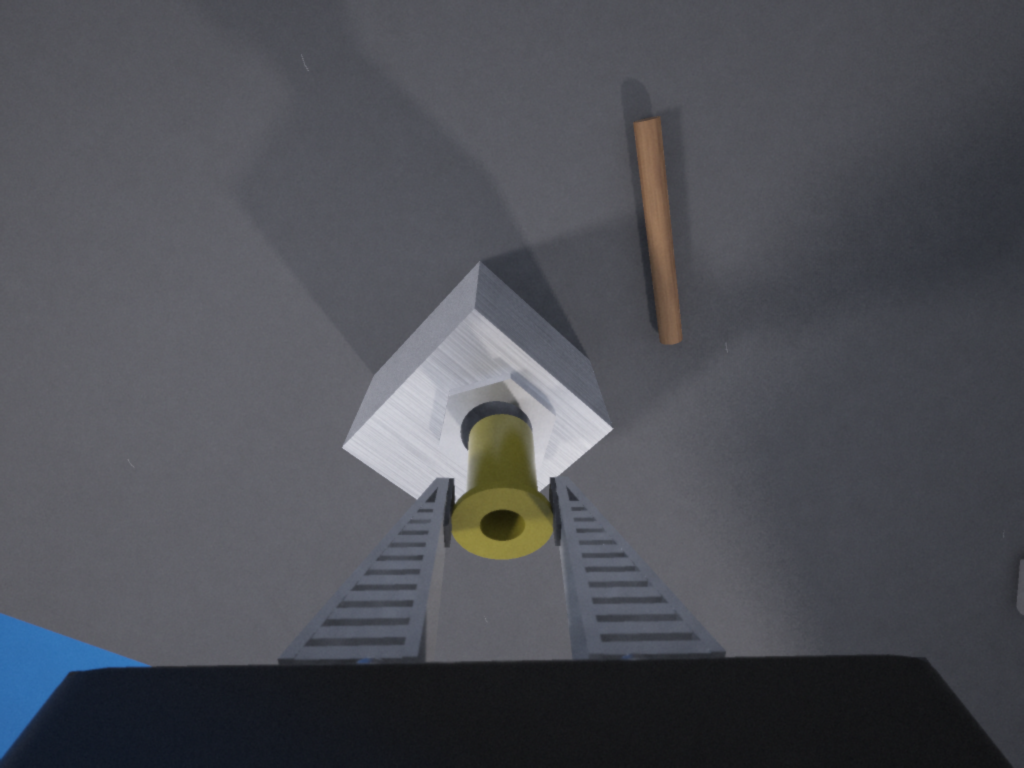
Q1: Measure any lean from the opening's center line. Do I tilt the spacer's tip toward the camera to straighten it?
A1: No.
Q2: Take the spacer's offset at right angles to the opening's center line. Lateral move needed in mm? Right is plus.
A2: -1.3 mm
